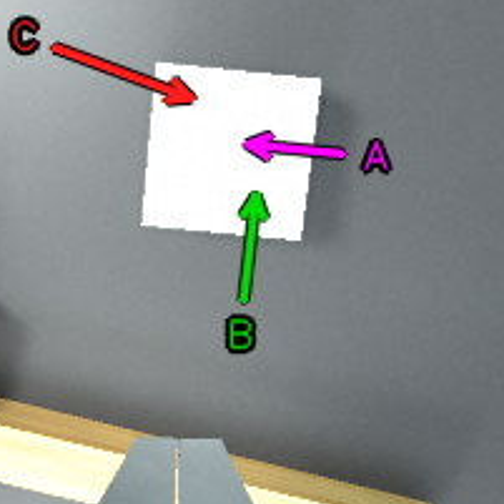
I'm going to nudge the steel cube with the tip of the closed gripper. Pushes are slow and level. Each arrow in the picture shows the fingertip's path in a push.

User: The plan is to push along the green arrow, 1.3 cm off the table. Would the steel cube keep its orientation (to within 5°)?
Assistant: No.
